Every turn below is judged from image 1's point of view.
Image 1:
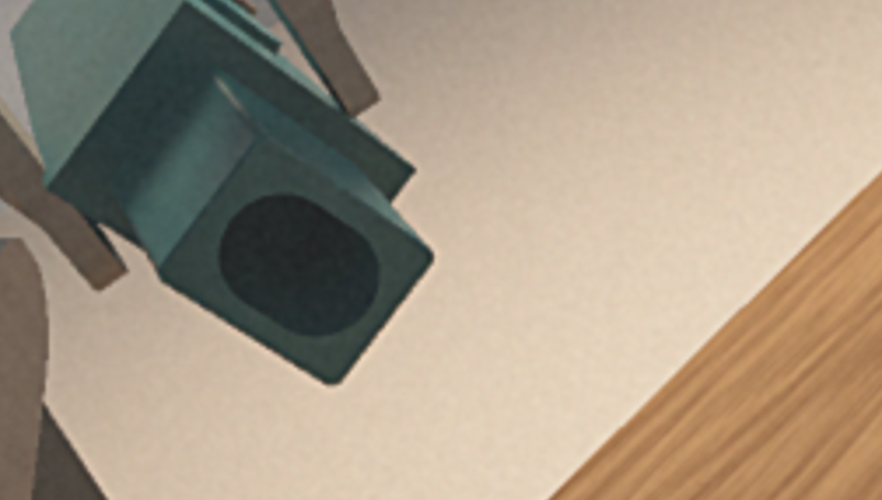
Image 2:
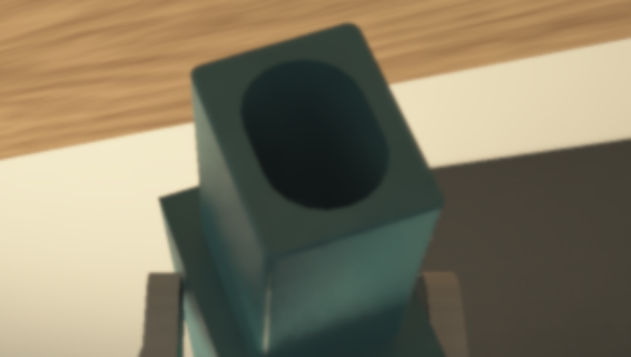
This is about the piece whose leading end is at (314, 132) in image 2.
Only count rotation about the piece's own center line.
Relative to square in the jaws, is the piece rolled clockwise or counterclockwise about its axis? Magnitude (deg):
counterclockwise, 19.6 degrees
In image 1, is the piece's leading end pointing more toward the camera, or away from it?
toward
